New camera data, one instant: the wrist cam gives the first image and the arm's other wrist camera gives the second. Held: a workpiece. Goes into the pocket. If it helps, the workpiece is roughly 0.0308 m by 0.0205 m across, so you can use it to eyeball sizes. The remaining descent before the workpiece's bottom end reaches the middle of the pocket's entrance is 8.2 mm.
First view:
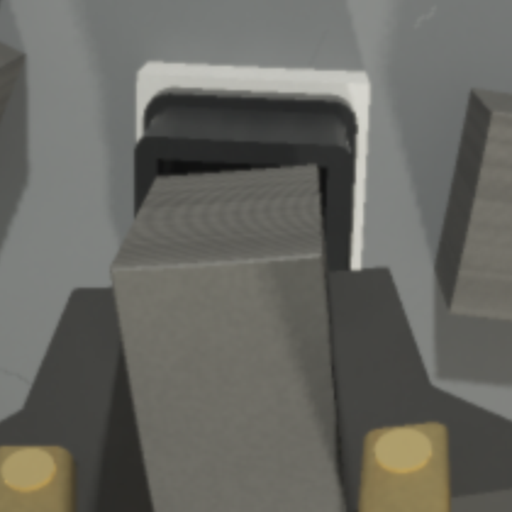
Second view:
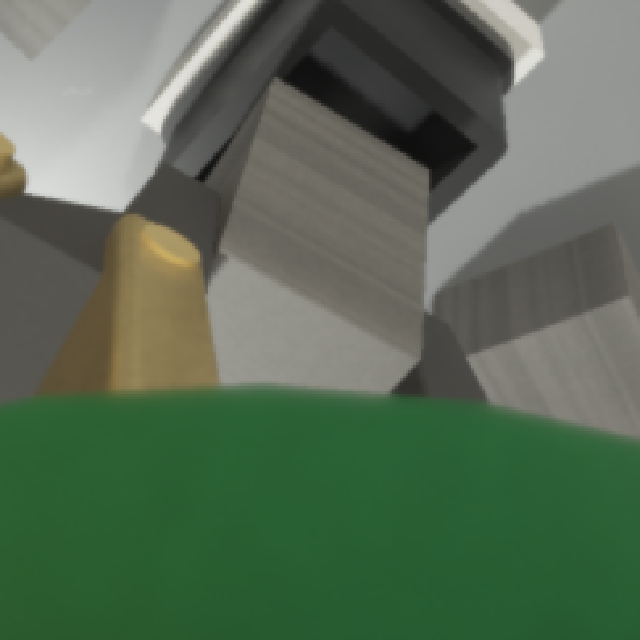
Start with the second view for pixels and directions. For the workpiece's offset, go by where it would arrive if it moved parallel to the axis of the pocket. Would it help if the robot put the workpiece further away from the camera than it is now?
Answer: No
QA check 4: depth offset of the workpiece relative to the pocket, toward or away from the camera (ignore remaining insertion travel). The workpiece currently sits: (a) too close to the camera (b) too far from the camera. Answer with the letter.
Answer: b
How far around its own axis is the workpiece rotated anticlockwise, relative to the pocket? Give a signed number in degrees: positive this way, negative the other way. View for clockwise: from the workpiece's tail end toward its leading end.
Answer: 8
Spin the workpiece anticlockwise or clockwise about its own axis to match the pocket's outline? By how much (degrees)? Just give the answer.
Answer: clockwise, 8°
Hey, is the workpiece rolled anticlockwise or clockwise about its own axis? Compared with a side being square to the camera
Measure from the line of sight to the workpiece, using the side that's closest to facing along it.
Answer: clockwise
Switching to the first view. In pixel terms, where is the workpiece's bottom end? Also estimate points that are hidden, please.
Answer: (249, 282)
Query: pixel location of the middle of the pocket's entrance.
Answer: (239, 278)
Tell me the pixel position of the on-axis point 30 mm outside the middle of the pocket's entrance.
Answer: (223, 372)
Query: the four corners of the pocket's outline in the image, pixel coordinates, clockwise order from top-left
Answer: (157, 158), (327, 167), (318, 387), (156, 378)
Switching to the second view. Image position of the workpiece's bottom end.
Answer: (283, 219)
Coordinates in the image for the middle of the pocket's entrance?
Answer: (317, 178)
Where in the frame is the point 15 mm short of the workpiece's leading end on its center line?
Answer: (265, 294)
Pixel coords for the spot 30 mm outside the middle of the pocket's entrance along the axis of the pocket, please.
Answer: (285, 327)
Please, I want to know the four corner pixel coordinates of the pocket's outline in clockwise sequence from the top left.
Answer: (331, 26), (478, 146), (305, 309), (166, 208)
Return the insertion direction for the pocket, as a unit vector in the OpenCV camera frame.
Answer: [0.11, -0.53, 0.84]
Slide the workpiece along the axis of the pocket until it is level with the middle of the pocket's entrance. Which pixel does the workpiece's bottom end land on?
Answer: (292, 183)
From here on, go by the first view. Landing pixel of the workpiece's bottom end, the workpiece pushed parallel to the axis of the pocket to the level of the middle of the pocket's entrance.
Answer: (252, 261)
